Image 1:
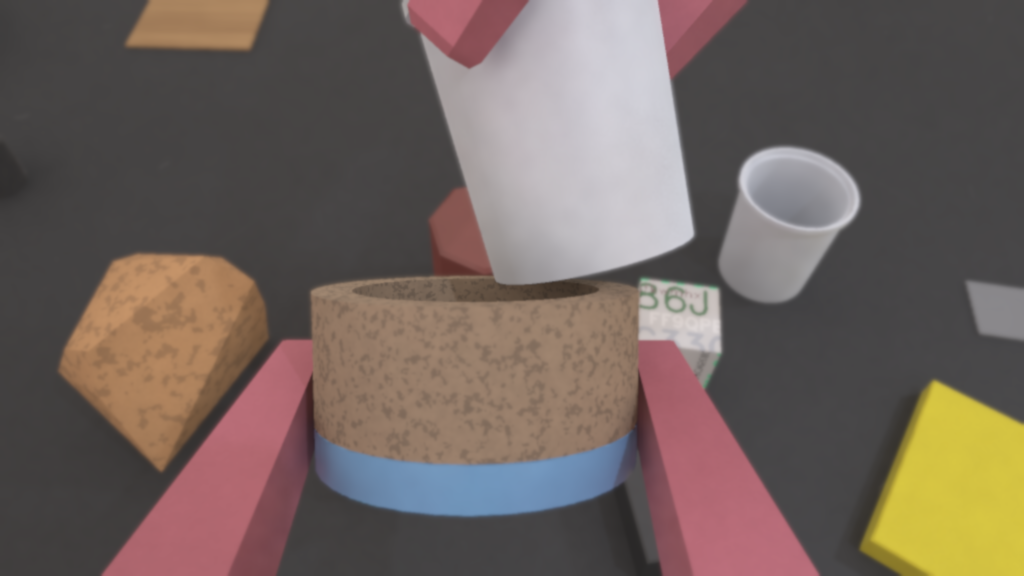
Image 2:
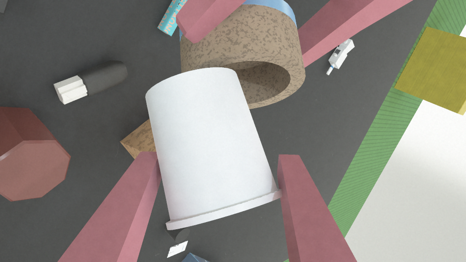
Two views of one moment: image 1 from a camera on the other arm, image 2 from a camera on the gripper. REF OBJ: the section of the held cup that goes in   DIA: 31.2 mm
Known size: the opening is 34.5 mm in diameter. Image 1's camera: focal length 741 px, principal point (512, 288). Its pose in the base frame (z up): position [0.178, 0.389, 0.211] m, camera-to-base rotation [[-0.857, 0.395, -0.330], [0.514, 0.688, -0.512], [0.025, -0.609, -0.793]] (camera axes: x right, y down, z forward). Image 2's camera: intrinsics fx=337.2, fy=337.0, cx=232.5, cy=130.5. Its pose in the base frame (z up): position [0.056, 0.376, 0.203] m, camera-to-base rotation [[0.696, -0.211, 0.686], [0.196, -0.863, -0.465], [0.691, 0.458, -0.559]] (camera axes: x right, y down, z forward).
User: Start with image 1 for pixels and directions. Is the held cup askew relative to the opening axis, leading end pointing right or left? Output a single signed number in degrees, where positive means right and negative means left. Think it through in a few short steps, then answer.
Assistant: Leading end at (592, 255)
30 mm back along its center line: (547, 60)
If it were straight, that would be at (594, 57)
The difference has a component of 47.5 px left
At about 6.68 px/mm, that's 47.5 / 6.68 = 7.1 mm
Its tail end leans asin(7.1 / 30) = 14° that way, so its leading end points right
Answer: 14

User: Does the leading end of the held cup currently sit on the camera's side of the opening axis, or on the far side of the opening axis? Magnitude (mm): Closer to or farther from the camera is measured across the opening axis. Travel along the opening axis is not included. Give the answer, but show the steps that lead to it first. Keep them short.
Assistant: Image 1: leading end at (592, 255), opening at (476, 288)
Image 2: leading end at (192, 87), opening at (243, 85)
Let g be the gap along the axis, d the offset away from image 1's camera, and s the offset to the right in image 1
s ≈ 17.1 mm
In image 1 it looks 5.1 mm out along the axis: 1.0 g + 0.09 d - 0.01 s = 5.1
In image 2 it looks -17.3 mm across the axis (right is positive): -0.93 d - 0.37 s = -17.3
Solving: g = 4.2 mm, d = 11.8 mm
Answer: 11.8 mm to the far side
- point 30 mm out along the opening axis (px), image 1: (475, 70)
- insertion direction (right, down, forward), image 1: [0.00, 1.00, 0.09]
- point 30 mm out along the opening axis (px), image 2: (252, 164)
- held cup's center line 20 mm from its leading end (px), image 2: (207, 144)
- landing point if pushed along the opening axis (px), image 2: (191, 76)
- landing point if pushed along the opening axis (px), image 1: (592, 281)

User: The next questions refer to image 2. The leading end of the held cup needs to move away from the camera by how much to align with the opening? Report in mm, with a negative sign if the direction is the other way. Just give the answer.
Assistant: 10.0

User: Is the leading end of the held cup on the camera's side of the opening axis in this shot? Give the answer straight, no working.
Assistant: yes

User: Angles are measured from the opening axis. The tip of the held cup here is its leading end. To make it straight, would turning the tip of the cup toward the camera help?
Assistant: No

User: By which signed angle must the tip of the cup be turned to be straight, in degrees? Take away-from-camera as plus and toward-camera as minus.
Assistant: +10°
